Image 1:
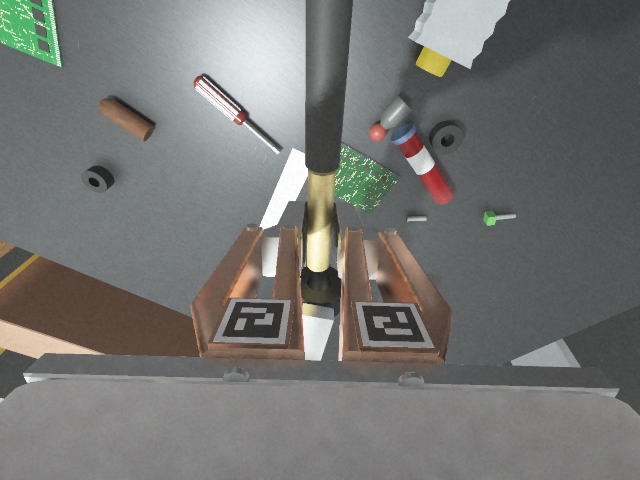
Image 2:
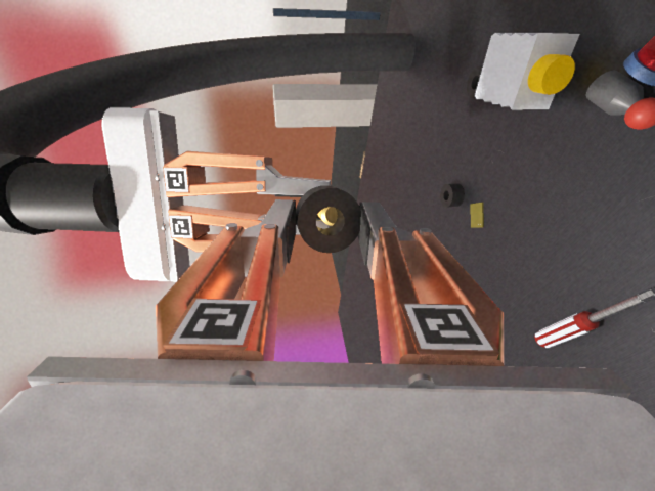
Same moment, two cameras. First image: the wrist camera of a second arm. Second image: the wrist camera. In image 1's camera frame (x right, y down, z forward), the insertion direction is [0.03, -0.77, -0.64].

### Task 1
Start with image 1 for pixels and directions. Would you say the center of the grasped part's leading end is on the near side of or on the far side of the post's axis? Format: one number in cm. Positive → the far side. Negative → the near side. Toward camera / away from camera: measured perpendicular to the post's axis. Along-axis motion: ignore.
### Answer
-0.65
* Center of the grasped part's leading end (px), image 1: [318, 282]
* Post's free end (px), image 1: [317, 266]
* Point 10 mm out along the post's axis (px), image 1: [317, 277]
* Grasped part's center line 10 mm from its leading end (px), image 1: [318, 293]
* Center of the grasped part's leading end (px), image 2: [324, 215]
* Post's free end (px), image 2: [333, 215]
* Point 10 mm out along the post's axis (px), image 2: [336, 217]
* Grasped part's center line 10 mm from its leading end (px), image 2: [327, 218]
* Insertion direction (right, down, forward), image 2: [-0.16, -0.28, 0.95]
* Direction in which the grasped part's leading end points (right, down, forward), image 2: [-0.16, -0.28, 0.95]
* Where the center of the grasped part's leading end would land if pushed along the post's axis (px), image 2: [322, 213]
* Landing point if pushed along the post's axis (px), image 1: [319, 273]
